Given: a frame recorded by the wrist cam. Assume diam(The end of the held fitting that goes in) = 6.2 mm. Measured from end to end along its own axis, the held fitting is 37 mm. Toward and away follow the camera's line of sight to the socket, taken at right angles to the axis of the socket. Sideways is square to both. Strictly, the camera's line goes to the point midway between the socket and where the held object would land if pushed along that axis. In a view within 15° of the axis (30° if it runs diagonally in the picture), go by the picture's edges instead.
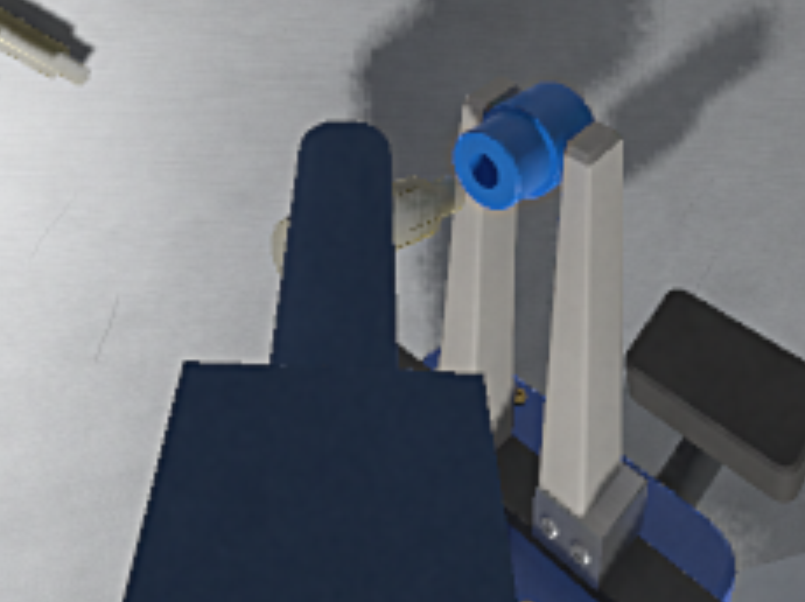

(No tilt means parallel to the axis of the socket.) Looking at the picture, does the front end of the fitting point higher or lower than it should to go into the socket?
lower
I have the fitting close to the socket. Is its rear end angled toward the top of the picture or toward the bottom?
Top
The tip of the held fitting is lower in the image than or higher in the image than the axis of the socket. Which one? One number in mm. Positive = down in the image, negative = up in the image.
1
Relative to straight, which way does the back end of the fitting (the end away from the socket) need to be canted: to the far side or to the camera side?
Far side
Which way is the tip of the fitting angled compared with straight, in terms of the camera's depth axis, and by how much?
Away from the camera, 7°
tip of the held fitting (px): (452, 193)
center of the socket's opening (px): (484, 170)
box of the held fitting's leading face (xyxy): [439, 175, 466, 211]
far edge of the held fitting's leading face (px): (441, 199)
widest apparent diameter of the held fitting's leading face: 37 px
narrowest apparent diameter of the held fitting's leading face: 25 px
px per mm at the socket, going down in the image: 5.7
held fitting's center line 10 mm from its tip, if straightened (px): (413, 217)
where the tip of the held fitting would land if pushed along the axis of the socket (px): (485, 173)
